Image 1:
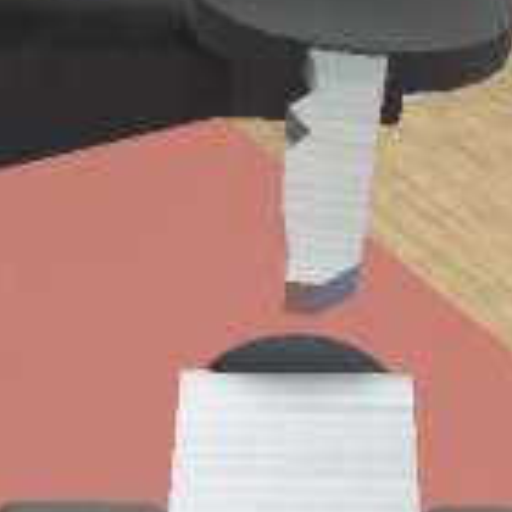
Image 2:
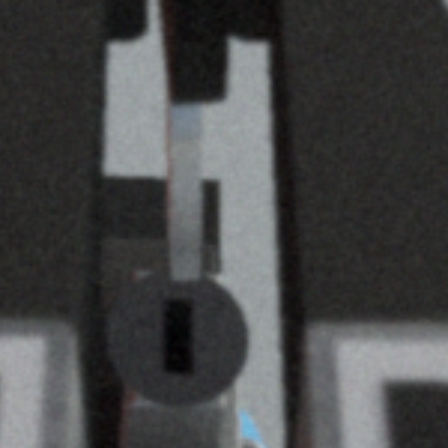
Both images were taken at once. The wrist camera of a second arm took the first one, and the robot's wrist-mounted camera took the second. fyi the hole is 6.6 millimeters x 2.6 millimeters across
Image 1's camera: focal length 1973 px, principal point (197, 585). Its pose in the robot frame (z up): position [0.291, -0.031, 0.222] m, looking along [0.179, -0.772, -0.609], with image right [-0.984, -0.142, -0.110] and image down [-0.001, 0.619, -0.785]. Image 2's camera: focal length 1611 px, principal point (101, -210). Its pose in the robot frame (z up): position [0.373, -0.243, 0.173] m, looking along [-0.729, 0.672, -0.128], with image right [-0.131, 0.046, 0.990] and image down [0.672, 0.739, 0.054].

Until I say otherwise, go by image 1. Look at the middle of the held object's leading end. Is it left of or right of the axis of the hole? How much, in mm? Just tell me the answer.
0.2 mm right

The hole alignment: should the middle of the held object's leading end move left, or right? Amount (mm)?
0.2 mm left

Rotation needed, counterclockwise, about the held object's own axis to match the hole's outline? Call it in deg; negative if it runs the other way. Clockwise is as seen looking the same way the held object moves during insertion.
-5

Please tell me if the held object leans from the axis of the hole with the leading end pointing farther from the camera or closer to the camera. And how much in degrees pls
4° closer

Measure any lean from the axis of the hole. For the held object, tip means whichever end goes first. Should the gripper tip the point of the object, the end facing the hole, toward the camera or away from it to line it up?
Away from it

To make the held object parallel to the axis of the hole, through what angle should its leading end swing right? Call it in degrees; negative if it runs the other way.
5

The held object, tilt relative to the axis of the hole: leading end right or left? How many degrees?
5° left

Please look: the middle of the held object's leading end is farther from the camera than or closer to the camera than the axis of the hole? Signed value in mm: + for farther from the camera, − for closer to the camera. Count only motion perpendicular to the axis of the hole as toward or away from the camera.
0.1

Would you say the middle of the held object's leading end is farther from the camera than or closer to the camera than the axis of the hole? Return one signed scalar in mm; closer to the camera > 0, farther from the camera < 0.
-0.1
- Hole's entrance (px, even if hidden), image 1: (295, 428)
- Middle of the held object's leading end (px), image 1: (300, 298)
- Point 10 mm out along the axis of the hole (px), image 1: (296, 318)
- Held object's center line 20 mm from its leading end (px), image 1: (328, 141)
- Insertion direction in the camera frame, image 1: [-0.05, 0.68, -0.73]
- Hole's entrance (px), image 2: (178, 336)
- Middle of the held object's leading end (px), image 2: (185, 269)
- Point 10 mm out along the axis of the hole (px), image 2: (184, 283)
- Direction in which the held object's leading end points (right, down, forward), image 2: [0.04, 0.73, 0.68]
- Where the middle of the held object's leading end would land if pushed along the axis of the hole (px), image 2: (176, 334)
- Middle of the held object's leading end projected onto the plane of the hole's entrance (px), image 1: (298, 429)

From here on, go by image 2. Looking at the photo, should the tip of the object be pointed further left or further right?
It should be pointed further left.

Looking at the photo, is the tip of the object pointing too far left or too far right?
It's pointing too far right.
